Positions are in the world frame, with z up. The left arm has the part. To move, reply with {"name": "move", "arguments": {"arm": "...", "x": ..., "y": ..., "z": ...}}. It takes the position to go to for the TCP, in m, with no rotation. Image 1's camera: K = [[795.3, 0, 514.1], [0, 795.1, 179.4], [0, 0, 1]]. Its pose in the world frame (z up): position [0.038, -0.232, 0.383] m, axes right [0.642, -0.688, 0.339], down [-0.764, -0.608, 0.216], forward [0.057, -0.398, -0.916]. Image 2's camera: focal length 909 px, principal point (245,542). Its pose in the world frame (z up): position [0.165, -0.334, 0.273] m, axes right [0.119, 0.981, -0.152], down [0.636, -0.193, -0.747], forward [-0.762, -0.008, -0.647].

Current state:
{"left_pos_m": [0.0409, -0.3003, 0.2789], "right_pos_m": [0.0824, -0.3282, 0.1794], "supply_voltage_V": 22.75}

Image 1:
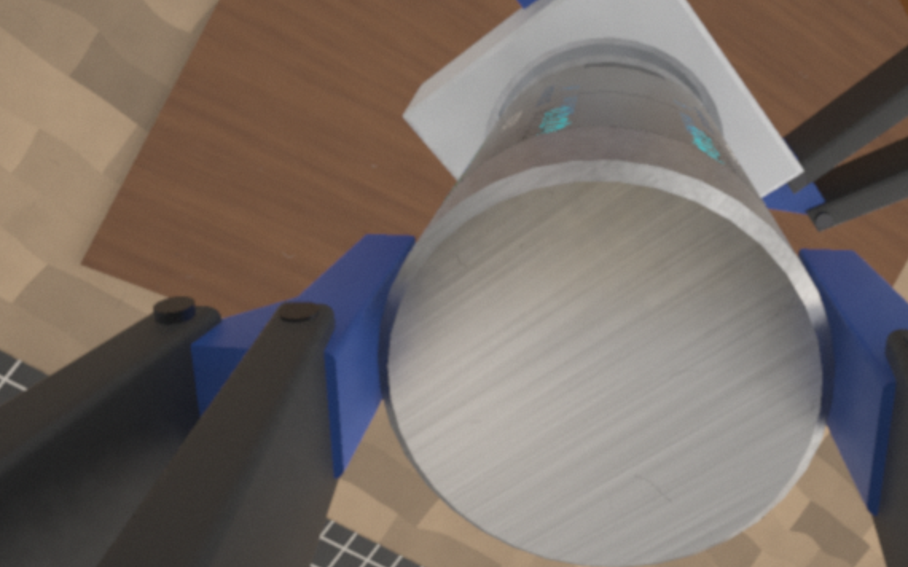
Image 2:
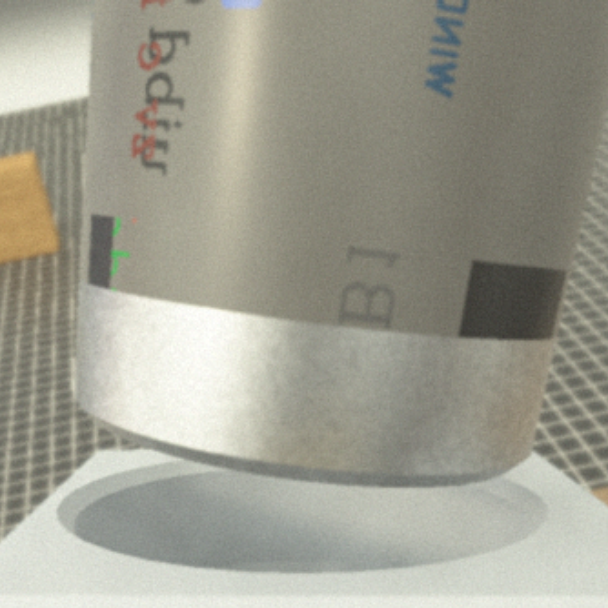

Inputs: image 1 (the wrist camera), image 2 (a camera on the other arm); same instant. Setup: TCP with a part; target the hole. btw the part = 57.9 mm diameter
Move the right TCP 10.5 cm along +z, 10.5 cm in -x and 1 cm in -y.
{"name": "move", "arguments": {"arm": "right", "x": -0.0226, "y": -0.3382, "z": 0.2844}}

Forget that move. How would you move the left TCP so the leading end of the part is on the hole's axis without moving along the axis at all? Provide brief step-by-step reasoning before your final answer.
Now at [0.0409, -0.3003, 0.2789]
Move by [-0.0001, -0.0001, 0.0000]
x: 0.0409 - 0.0001 = 0.0408
y: -0.3003 - 0.0001 = -0.3004
z: 0.2789 + 0.0000 = 0.2789
Answer: {"name": "move", "arguments": {"arm": "left", "x": 0.0408, "y": -0.3004, "z": 0.2789}}
